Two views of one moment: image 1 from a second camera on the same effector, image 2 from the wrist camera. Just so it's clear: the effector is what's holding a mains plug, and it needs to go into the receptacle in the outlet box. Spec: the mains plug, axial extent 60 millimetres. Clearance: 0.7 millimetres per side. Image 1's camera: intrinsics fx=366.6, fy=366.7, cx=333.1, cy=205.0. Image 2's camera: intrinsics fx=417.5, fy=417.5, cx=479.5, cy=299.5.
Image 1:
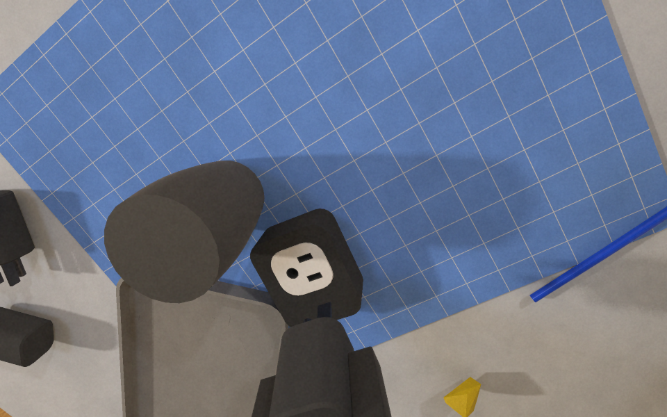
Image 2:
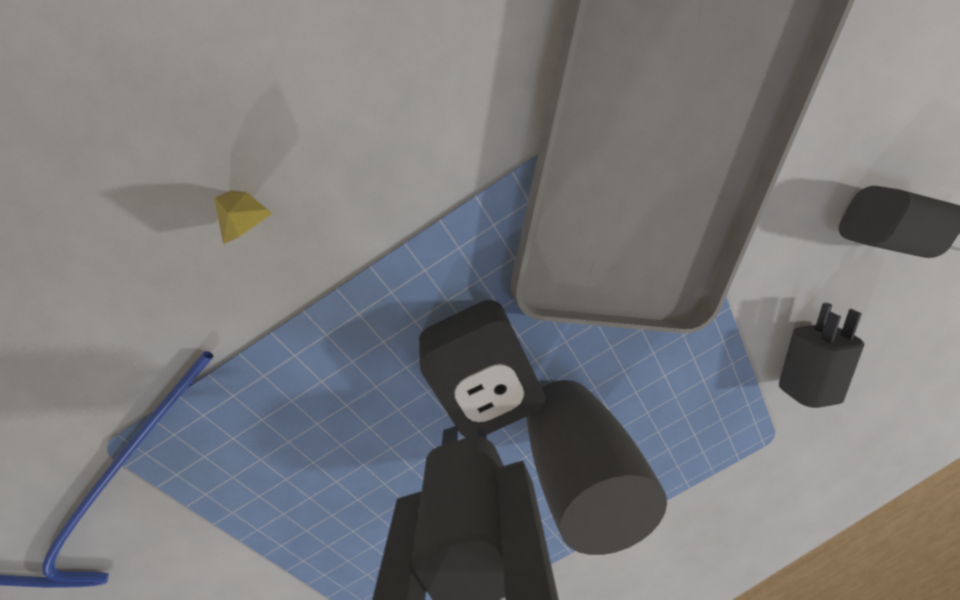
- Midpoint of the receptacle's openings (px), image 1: (301, 270)
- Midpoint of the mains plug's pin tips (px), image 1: (319, 318)
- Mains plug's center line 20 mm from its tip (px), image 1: (318, 349)
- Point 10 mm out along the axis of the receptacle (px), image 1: (297, 279)
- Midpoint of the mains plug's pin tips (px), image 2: (467, 436)
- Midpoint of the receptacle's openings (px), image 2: (489, 394)
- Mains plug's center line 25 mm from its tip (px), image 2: (467, 482)
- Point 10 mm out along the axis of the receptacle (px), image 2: (493, 407)
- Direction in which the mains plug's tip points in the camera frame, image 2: [-0.02, -0.38, 0.92]
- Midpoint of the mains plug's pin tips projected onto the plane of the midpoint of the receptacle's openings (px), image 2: (459, 388)
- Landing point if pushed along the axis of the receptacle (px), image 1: (328, 280)

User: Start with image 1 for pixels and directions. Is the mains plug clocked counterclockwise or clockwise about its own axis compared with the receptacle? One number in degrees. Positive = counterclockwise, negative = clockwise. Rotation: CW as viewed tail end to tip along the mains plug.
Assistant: -4

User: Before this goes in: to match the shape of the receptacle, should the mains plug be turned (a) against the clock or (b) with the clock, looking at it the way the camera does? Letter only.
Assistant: a

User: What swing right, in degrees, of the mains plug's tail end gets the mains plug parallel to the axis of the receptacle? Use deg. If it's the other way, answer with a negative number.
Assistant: -8

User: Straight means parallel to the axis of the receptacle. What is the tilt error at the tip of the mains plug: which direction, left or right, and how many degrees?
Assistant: Left, 8°

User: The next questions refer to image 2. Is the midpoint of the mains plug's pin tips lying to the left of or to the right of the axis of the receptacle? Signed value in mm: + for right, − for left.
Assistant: -14
